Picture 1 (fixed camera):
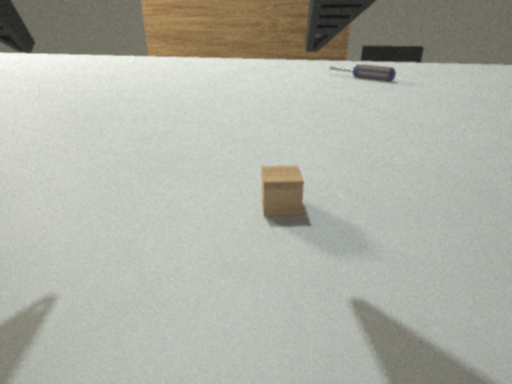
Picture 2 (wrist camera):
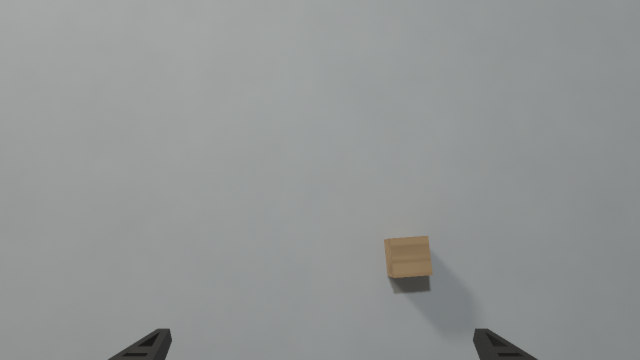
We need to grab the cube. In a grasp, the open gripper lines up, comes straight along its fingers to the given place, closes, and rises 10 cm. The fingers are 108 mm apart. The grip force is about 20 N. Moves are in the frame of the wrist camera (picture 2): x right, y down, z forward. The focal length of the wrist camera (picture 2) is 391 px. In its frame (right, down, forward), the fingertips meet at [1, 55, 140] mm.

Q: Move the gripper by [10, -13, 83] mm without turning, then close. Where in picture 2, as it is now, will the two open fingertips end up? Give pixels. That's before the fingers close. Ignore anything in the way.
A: [243, 253] and [433, 253]

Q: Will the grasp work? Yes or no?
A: Yes
